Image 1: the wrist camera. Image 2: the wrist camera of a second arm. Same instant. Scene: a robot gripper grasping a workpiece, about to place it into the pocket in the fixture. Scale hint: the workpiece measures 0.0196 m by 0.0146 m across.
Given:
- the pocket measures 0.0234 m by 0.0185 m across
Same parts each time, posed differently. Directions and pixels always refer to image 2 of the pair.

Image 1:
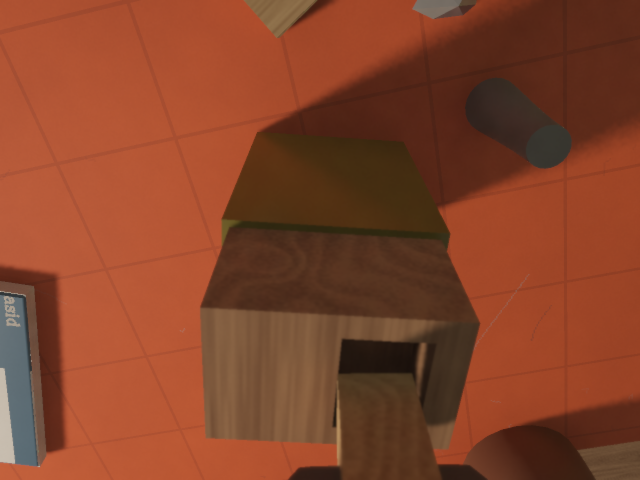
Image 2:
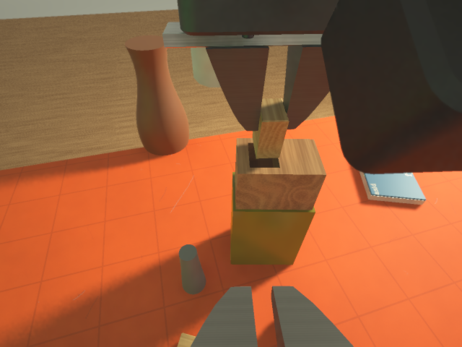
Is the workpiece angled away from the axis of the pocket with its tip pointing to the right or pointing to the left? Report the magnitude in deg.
Left, 1.8 degrees
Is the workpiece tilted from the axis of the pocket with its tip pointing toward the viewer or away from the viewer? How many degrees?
Away, 6.4 degrees

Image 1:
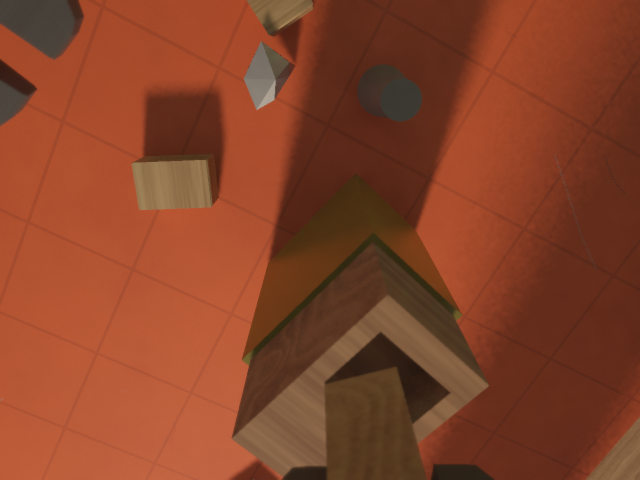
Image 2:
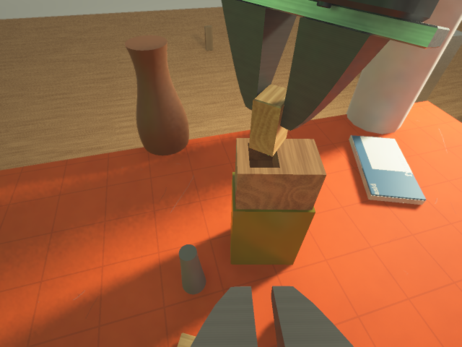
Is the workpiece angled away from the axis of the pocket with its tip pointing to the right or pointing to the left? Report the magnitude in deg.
Right, 0.2 degrees
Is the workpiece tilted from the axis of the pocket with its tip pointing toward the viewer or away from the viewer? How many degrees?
Toward, 1.0 degrees

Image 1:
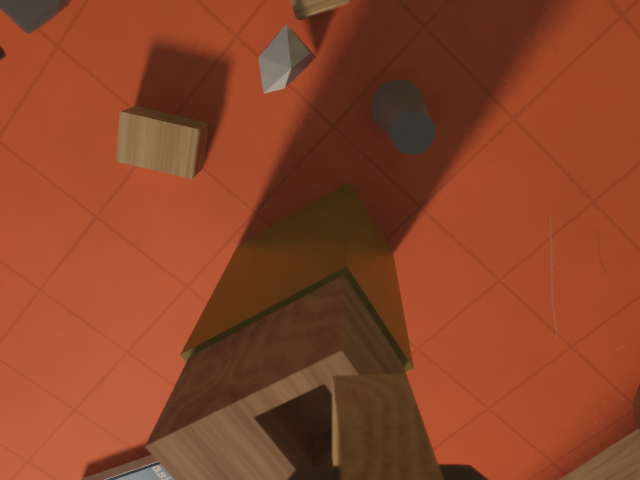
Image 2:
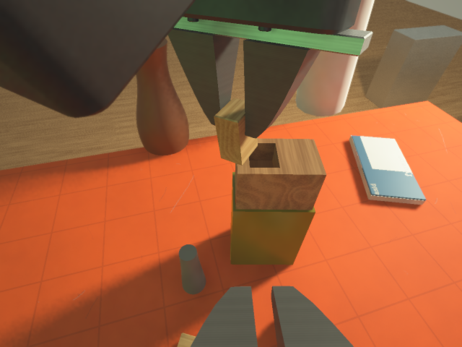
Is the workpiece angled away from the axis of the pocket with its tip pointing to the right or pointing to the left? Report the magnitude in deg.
Right, 6.6 degrees

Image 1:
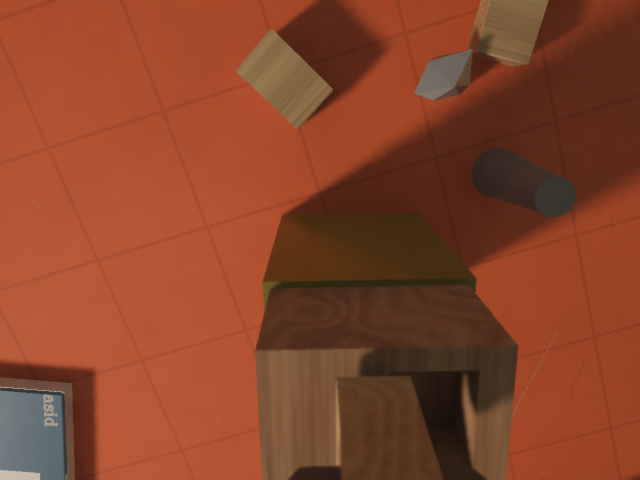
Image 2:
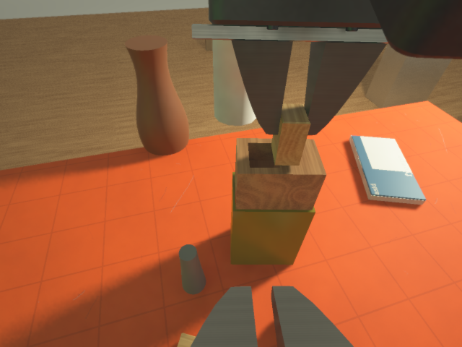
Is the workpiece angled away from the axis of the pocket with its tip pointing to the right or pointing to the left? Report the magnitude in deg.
Right, 0.3 degrees
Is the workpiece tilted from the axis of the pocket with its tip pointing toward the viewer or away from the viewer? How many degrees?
Toward, 1.5 degrees

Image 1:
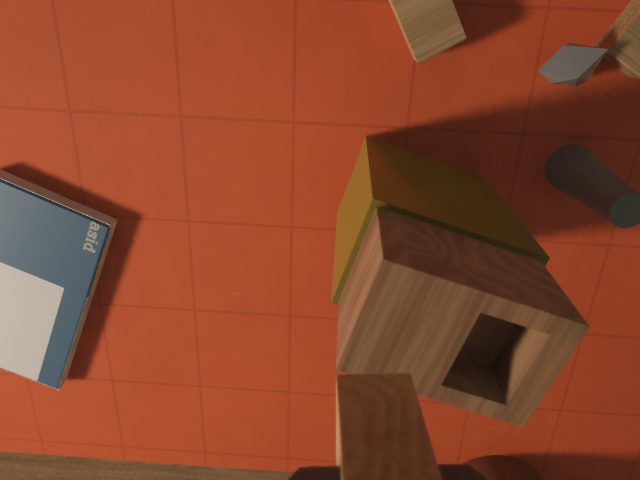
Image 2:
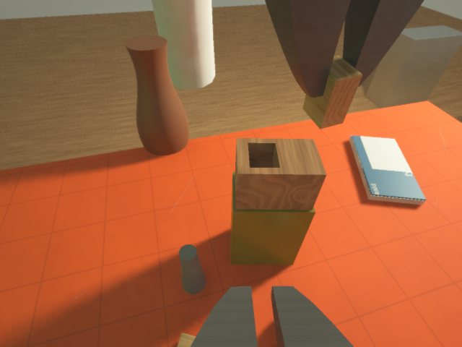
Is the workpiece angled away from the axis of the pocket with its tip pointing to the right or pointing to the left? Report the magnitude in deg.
Right, 0.4 degrees
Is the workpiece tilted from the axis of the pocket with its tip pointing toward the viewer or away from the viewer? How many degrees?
Away, 5.6 degrees

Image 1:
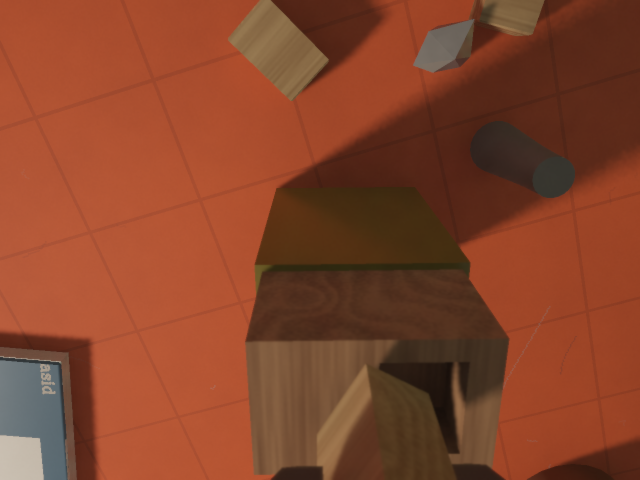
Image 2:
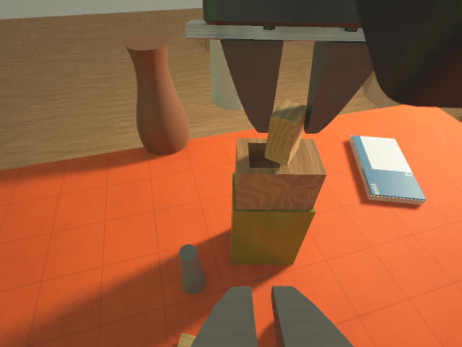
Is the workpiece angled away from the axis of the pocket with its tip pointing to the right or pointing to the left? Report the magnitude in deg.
Right, 0.1 degrees
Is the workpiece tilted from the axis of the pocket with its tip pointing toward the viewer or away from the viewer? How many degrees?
Toward, 0.2 degrees
